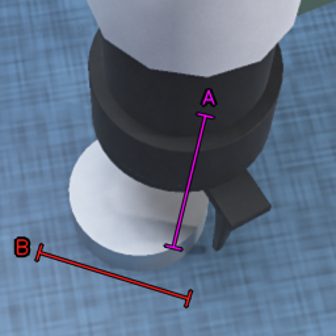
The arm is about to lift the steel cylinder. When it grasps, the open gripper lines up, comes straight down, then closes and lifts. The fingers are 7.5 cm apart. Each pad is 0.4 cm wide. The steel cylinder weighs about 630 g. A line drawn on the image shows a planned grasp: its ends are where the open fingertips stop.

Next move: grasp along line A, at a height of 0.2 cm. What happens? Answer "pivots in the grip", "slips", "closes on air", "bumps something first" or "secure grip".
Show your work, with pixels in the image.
Open fingertips: (173, 247) and (205, 115)
Way in: a finger hits the steel cylinder at (177, 237).
Answer: bumps something first
